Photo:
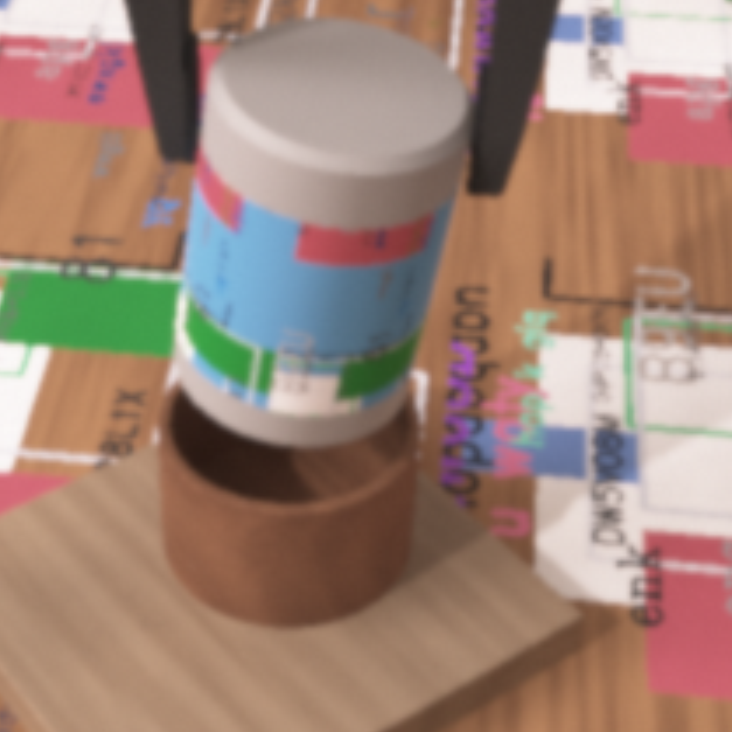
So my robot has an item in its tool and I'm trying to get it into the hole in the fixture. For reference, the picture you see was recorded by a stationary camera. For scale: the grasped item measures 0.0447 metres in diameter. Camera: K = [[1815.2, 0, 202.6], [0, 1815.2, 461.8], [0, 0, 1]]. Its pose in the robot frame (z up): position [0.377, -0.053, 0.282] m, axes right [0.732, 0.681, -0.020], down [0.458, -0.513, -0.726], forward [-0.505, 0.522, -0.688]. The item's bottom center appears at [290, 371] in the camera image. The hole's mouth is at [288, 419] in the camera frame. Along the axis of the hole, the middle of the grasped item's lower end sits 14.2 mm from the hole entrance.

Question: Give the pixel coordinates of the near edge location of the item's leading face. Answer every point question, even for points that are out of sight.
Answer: [288, 445]
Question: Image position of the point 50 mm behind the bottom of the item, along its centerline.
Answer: [331, 152]
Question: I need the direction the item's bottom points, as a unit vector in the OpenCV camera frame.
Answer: [-0.11, 0.71, 0.70]
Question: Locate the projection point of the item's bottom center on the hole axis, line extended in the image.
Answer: [289, 364]
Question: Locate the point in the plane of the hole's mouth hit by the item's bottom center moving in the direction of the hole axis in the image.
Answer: [289, 426]
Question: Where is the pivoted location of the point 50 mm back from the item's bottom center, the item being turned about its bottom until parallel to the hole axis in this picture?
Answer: [294, 147]
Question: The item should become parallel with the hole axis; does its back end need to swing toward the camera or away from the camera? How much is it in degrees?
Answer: Away, 1 deg
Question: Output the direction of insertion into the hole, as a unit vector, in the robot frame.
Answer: [0.00, 0.00, -1.00]
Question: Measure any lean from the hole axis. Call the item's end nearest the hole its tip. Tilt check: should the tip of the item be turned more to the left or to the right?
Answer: right
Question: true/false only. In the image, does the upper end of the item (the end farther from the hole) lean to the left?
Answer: false
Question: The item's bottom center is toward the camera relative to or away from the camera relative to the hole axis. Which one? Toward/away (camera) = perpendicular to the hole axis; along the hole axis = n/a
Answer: Toward
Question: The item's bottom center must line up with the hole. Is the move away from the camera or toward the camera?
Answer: Away
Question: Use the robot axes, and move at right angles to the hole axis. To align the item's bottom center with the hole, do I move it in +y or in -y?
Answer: +y
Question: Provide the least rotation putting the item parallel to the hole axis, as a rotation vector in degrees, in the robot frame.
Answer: [4, -6, 0]
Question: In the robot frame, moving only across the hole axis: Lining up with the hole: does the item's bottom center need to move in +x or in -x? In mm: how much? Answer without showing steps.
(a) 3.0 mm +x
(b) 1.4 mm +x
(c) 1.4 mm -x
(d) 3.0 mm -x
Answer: c
